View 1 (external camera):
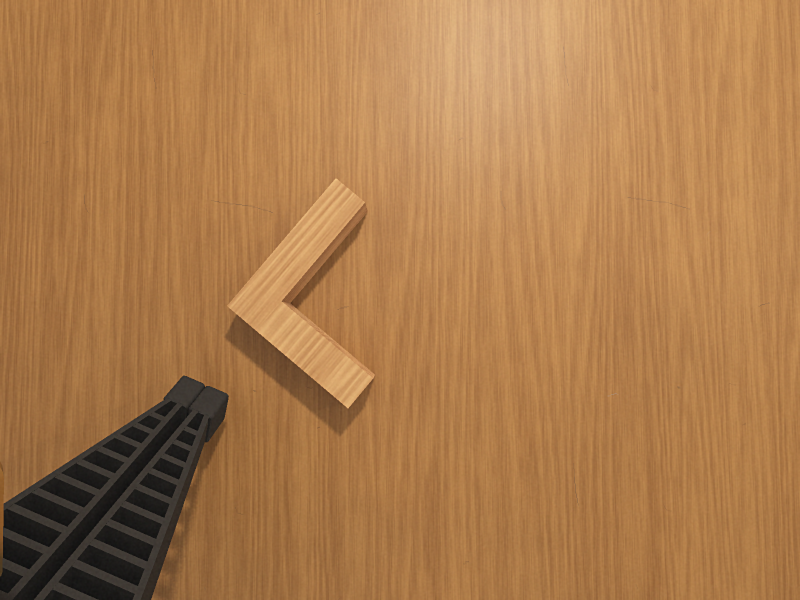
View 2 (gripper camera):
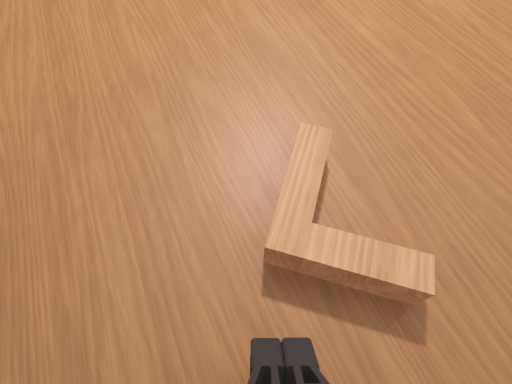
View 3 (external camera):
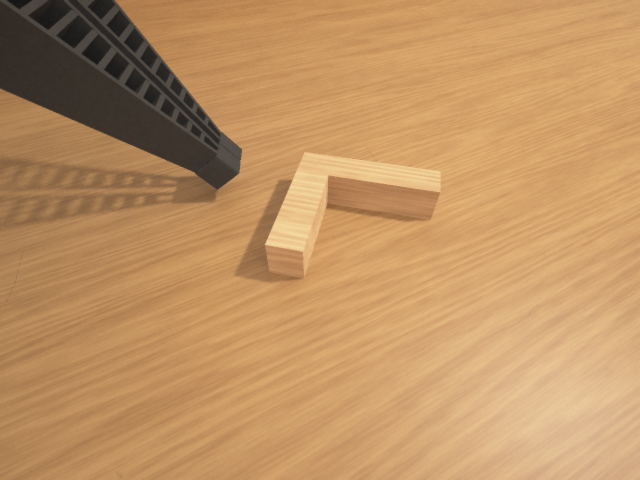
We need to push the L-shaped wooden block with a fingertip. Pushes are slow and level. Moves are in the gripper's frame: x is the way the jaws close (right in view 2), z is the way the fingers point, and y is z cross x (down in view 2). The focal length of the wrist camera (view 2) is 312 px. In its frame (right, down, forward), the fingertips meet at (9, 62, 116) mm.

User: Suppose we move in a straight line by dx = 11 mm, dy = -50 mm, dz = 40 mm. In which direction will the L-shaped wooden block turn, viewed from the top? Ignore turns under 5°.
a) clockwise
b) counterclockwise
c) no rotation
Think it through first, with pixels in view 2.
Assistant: The push goes from (280, 359) to (297, 207).
In view 2, it goes mostly up.
The center of mass is at (323, 219).
The push's line passes left of the center of mass.
Pushing up, left of the center of mass, turns it clockwise.
Answer: a

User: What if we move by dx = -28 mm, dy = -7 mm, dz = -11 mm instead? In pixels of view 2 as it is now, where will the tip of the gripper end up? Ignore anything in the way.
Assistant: (199, 361)

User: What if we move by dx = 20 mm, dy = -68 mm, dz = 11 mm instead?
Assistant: (331, 173)

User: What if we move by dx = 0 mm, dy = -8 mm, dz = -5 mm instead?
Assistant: (282, 349)
